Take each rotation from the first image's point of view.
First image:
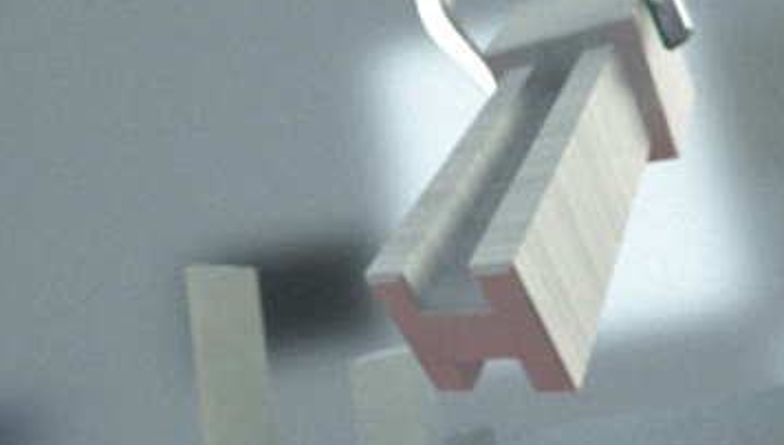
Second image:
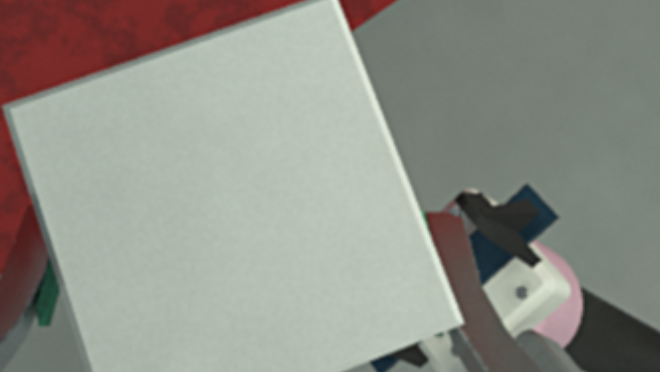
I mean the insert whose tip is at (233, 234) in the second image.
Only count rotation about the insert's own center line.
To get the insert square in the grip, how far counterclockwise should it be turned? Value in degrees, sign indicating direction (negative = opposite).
+22
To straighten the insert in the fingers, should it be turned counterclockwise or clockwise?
counterclockwise
